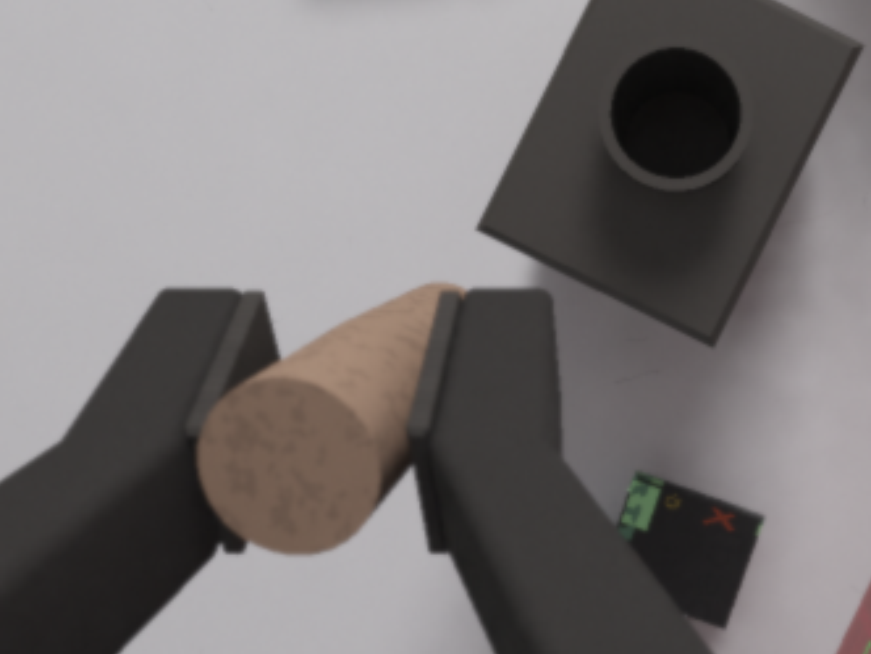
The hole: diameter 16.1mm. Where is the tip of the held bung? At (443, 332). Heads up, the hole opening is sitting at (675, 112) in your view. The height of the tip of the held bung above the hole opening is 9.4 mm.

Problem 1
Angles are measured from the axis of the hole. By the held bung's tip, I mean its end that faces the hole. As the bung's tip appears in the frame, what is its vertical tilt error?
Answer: Tip tilted up
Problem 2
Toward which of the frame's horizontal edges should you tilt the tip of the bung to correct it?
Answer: Toward the bottom edge
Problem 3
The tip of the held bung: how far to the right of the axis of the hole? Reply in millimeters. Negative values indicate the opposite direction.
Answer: -27
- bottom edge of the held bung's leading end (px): (446, 381)
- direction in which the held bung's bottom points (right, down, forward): [0.12, -0.22, 0.97]
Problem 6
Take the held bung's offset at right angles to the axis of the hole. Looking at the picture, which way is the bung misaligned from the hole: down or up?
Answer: Down
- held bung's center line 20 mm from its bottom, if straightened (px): (408, 342)
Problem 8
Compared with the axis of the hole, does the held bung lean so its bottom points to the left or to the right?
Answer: right
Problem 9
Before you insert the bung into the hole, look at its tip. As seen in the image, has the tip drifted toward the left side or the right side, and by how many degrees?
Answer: The right side, 8 degrees
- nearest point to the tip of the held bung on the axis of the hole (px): (675, 103)
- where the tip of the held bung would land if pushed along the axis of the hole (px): (456, 328)
